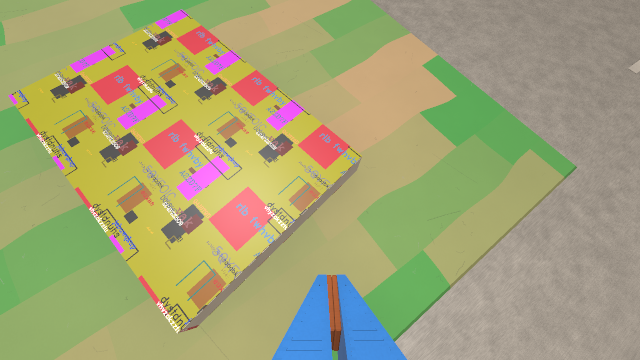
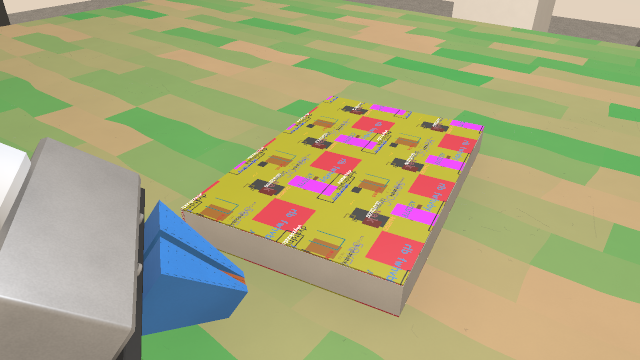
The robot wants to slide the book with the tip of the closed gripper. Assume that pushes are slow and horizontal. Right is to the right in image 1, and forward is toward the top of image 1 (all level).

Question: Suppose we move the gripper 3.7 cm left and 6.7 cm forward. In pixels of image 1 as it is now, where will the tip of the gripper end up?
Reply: [271, 170]

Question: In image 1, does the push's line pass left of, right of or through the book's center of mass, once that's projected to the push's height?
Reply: Right of it

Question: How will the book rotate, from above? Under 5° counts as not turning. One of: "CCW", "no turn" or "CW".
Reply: CCW
